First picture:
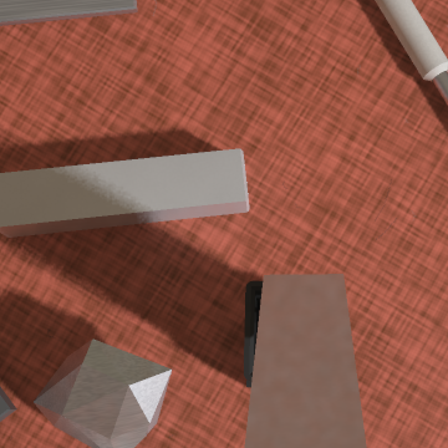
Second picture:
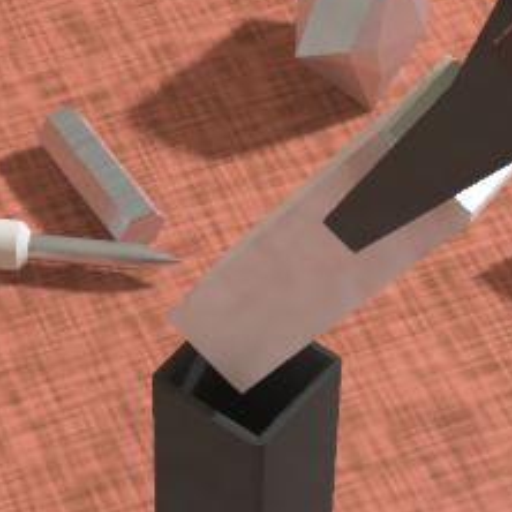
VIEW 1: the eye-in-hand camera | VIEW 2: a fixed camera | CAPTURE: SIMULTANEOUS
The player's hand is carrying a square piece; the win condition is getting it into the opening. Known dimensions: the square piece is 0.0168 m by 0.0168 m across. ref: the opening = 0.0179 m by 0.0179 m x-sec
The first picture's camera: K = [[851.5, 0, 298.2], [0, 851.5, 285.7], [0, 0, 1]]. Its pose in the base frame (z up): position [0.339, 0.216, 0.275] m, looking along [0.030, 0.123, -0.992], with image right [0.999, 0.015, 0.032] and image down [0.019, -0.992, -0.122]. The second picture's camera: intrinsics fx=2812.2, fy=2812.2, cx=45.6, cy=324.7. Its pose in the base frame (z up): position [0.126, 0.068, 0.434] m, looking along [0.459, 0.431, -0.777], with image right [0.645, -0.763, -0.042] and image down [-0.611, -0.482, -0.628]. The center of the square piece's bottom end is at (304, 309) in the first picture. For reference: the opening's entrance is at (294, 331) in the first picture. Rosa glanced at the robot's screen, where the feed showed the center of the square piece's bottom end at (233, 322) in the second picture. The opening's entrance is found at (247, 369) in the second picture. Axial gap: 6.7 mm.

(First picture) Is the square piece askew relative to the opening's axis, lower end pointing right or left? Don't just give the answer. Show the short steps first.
Lower end at (304, 309)
50 mm back along its center line: (305, 433)
If it were straight, that would be at (316, 278)
The difference has a component of 9.4 px left
At about 6.33 px/mm, that's 9.4 / 6.33 = 1.5 mm
Its top leans asin(1.5 / 50) = 2° that way, so its lower end points right
Answer: right
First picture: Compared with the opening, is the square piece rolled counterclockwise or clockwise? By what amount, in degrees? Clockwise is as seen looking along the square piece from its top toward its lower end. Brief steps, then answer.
Across its lower end, its midline runs from (268, 309) to (339, 309)
Matched to the opening, that would run from (268, 308) to (339, 310)
So it's rolled about 2° counterclockwise
Answer: 2 degrees counterclockwise
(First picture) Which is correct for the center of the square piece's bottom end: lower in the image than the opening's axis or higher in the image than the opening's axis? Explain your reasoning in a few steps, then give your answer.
Lower end at (304, 309), opening at (294, 331)
Gap along the axis ≈ 6.7 mm
Pushed straight in, it lands at (302, 312)
Its miss has a component of 18.8 px up in the image
Scale that way ≈ 4.5 px/mm
Offset = 18.8 / 4.5 = 4.2 mm
Answer: higher
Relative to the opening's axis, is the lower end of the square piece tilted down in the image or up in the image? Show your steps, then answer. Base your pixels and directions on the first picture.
Lower end at (304, 309)
50 mm back along its center line: (305, 433)
If it were straight, that would be at (316, 278)
The difference has a component of 152.5 px down in the image
At about 6.35 px/mm, that's 152.5 / 6.35 = 24.0 mm
Its top leans asin(24.0 / 50) = 29° that way, so its lower end points up in the image
Answer: up
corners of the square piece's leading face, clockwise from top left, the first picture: (267, 277), (339, 276), (339, 341), (269, 341)
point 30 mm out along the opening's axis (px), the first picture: (299, 319)
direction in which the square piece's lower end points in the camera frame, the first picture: [0.00, -0.37, 0.93]
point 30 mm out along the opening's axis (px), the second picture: (249, 244)
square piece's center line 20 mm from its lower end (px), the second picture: (283, 281)
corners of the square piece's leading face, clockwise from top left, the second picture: (227, 257), (296, 324), (239, 388), (169, 319)
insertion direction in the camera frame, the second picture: [0.04, 0.63, 0.78]
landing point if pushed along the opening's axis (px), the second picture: (232, 348)
